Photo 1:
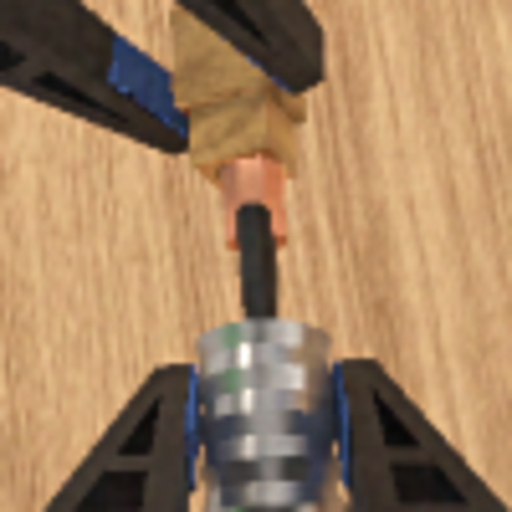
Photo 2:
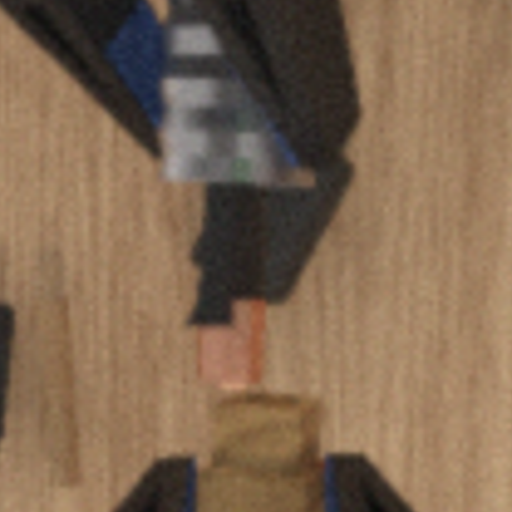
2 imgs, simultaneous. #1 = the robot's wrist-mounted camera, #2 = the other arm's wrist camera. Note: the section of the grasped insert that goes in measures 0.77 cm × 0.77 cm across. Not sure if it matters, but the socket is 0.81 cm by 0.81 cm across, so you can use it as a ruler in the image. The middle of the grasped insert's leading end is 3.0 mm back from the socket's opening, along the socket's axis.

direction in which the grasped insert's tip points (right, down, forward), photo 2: [-0.05, 0.97, 0.22]
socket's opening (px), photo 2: (270, 400)
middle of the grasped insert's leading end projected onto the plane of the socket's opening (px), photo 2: (227, 405)

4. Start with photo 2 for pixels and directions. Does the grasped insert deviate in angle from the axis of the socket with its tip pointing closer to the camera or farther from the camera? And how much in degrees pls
0°

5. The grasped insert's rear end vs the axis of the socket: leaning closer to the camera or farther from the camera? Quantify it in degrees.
0°

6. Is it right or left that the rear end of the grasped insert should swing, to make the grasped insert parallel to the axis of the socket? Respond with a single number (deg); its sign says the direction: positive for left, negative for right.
0
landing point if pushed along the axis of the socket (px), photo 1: (251, 148)
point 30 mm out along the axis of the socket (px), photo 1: (257, 384)

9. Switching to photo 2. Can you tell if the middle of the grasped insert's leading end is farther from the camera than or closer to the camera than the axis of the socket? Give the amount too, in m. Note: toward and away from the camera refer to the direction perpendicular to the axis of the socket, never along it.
0.005 m closer

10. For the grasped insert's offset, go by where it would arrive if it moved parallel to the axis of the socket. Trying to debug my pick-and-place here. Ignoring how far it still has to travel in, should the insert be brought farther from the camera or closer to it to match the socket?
Farther
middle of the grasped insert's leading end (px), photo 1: (252, 169)
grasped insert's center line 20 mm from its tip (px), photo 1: (261, 316)
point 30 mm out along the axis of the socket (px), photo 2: (282, 159)
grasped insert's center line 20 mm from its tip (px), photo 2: (236, 216)
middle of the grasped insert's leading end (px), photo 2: (228, 381)
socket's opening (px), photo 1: (245, 172)
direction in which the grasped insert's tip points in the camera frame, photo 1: [-0.04, -0.96, 0.26]
